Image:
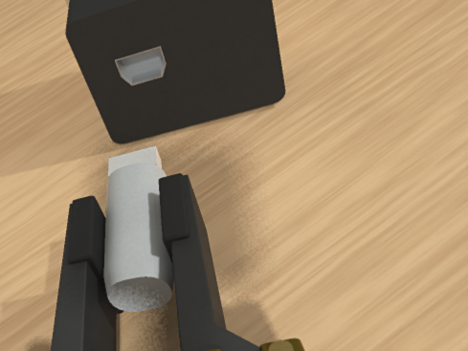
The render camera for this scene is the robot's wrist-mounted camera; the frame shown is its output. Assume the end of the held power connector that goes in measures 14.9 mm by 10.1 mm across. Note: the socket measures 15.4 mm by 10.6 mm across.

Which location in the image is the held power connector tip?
(137, 163)

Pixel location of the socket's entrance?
(142, 67)

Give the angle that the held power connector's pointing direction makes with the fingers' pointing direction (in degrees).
1

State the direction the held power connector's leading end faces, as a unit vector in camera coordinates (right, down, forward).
[0.01, -0.74, 0.67]

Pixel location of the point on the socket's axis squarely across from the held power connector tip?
(145, 143)

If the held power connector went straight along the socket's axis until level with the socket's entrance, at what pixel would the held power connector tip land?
(134, 87)

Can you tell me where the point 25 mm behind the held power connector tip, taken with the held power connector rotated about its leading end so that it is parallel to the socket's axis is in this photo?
(138, 222)

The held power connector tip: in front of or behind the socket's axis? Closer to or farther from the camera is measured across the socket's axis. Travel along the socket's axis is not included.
behind

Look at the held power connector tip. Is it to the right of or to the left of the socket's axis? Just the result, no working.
left

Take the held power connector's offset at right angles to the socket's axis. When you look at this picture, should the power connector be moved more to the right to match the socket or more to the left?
right

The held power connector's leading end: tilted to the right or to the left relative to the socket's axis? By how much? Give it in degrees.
0 degrees
